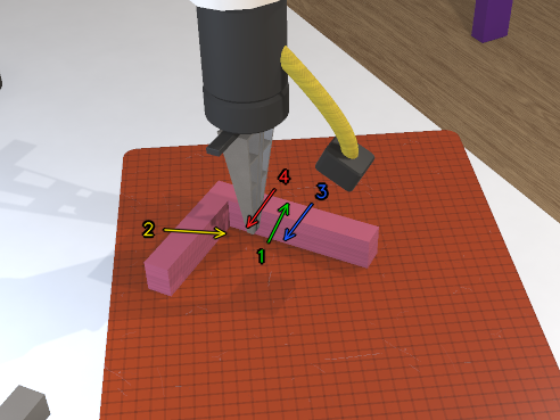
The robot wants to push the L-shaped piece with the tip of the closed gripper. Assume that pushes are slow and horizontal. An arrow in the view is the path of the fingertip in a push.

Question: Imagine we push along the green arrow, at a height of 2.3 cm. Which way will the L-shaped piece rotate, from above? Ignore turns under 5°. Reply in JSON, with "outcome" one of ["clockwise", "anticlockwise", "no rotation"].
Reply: {"outcome": "anticlockwise"}
